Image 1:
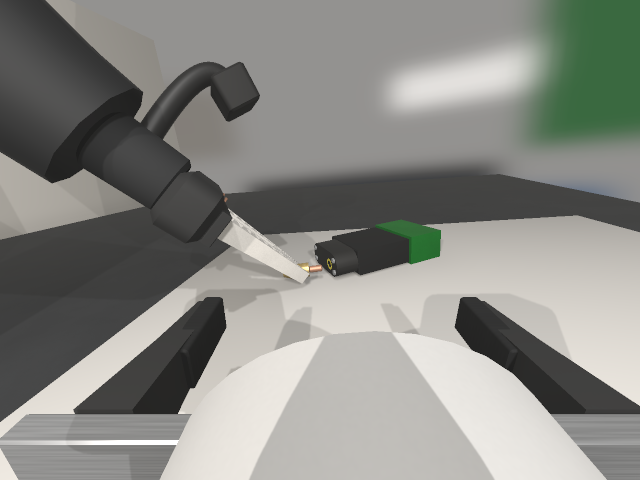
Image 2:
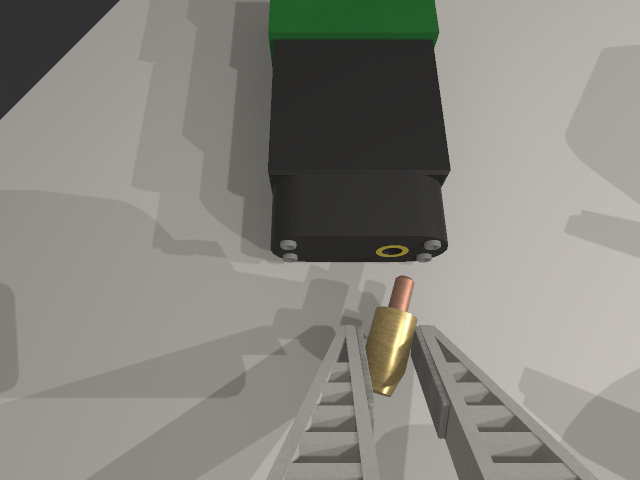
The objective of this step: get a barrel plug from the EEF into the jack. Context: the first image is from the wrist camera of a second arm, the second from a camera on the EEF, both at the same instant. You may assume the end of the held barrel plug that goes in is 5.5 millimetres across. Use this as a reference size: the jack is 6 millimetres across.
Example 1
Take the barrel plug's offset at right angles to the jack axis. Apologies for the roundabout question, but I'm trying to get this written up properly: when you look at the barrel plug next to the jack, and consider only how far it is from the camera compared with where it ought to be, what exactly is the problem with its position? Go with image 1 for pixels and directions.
It's too close to the camera
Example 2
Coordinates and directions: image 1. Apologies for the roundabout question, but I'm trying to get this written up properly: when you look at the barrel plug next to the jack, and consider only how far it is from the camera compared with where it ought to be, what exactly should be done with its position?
Move it farther from the camera
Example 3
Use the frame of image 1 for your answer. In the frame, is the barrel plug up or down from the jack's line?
It's down from the line in the frame.
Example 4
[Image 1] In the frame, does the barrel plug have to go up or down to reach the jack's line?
It has to go up in the frame.
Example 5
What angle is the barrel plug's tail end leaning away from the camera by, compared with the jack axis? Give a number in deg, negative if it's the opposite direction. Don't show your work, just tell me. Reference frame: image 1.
17
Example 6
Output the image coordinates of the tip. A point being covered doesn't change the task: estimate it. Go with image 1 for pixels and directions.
(322, 267)
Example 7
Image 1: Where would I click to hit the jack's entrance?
(329, 264)
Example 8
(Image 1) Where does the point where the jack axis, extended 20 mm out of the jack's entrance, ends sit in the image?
(307, 269)
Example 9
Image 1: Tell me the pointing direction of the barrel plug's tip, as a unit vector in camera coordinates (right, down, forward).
[0.99, -0.12, 0.04]
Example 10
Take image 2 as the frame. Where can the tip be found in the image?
(405, 278)
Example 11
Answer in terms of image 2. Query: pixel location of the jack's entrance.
(392, 251)
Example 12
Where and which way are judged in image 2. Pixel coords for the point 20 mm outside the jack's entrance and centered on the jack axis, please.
(397, 318)
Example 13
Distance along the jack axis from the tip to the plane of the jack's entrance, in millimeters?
8.2 mm
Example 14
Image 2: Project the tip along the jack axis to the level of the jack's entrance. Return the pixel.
(403, 251)
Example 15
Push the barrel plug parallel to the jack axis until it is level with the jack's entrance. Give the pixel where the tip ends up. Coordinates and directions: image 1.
(331, 265)
